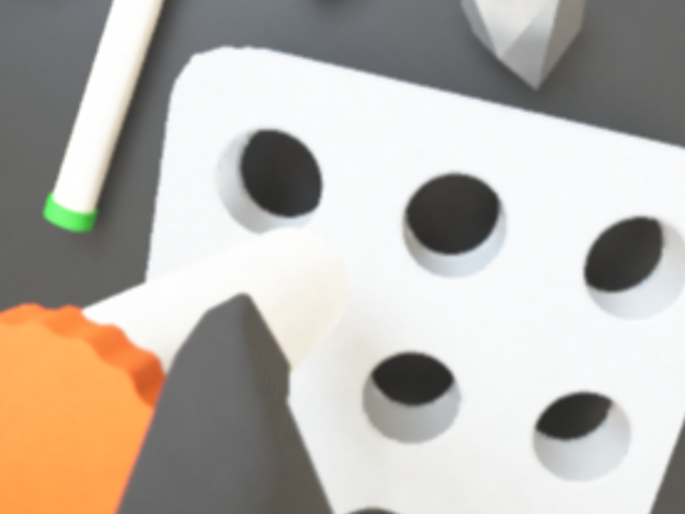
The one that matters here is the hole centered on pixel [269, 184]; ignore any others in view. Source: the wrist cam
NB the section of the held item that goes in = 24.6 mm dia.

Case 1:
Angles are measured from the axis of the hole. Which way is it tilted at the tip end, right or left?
right

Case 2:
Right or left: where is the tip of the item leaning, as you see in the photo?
right

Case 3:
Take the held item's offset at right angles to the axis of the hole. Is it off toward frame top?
No

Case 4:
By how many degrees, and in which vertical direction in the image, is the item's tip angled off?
4.1° down

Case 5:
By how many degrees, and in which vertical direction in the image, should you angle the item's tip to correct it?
4.1° up

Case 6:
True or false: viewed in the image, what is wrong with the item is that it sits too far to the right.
True
